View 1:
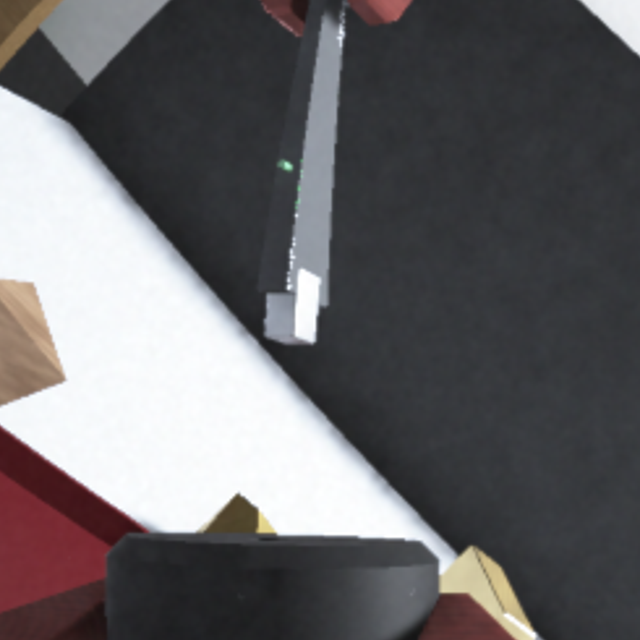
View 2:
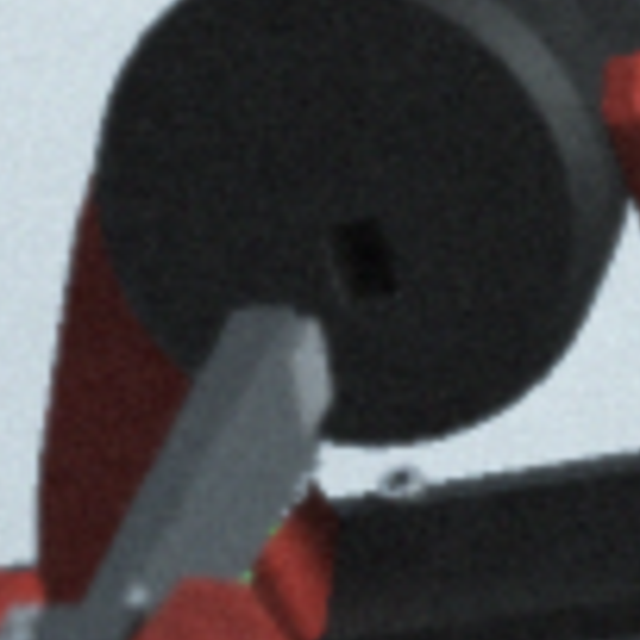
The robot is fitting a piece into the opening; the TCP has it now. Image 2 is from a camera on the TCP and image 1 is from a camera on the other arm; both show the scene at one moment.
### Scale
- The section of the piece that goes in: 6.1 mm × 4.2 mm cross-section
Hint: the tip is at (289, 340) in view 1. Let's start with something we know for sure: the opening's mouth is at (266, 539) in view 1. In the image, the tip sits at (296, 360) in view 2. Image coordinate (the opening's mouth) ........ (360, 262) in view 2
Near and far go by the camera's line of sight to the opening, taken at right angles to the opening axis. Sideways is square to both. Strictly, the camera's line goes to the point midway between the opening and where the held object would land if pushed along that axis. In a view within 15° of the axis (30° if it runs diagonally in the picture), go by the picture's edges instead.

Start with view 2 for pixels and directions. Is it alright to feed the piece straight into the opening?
Not yet. Roll the piece 6.6° counterclockwise, as seen from its tail end. Shift the piece 1.5 mm left and 1.7 mm down in the image. Then slide it straight in.
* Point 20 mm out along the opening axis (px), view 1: (270, 369)
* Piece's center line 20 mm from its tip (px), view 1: (305, 179)
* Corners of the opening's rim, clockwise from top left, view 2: (321, 228), (377, 218), (399, 296), (343, 306)
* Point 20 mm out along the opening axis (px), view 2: (291, 361)
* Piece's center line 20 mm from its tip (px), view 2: (221, 482)
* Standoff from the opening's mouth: 23.7 mm
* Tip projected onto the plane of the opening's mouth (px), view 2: (377, 242)
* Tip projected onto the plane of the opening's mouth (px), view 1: (284, 539)
